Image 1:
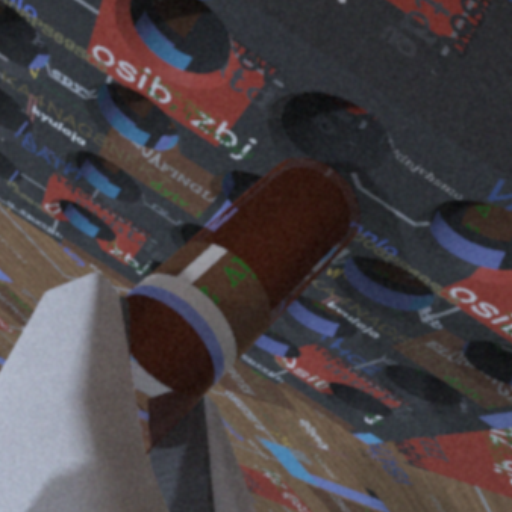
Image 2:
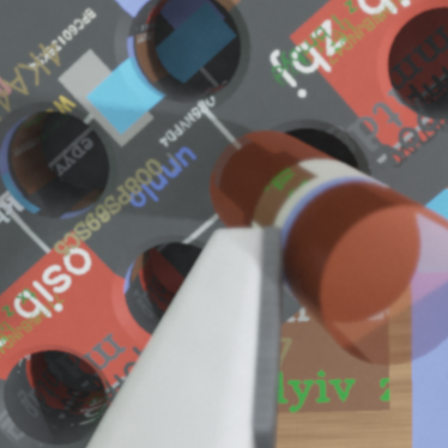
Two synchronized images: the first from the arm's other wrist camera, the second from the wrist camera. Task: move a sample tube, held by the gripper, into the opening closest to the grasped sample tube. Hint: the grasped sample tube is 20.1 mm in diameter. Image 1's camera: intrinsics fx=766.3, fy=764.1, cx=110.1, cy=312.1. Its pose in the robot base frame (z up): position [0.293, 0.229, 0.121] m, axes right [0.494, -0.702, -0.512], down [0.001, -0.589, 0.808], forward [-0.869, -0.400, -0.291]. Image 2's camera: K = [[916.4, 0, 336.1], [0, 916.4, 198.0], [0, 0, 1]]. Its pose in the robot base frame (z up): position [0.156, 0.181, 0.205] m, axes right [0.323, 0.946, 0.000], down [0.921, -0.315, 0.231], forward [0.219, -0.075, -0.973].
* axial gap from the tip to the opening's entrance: 8.5 mm
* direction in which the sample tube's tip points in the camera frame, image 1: [0.65, -0.57, 0.50]
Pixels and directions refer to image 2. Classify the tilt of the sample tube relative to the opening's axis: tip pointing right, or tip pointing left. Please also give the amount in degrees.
left, 20°
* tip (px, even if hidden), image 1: (314, 202)
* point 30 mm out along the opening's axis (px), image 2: (300, 225)
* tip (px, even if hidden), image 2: (263, 184)
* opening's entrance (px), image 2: (306, 184)
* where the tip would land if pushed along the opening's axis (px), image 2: (266, 174)
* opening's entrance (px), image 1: (329, 142)
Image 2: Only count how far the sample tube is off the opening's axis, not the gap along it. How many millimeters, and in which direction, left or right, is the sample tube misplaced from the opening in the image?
7.6 mm, left
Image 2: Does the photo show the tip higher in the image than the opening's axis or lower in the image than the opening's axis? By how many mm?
higher, 1.9 mm
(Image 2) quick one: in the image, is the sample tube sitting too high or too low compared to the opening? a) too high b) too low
a
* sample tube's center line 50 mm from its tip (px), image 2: (364, 260)
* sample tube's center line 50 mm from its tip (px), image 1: (147, 360)
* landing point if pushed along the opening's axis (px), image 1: (333, 169)
